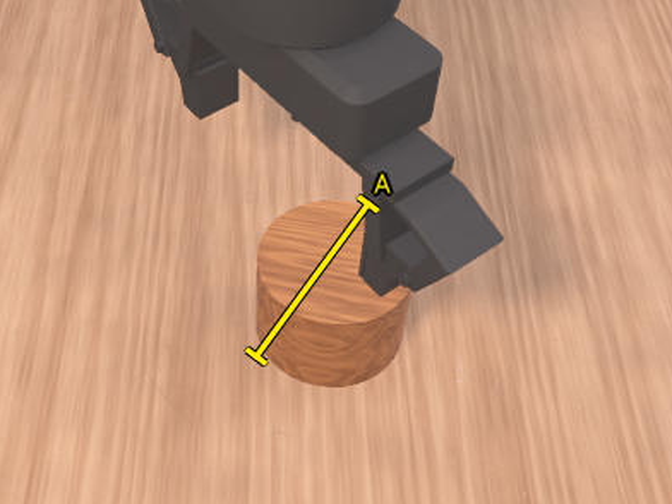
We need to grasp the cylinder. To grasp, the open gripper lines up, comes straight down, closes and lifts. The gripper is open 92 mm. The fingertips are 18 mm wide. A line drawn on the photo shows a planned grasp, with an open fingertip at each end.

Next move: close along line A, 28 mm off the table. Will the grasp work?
Yes
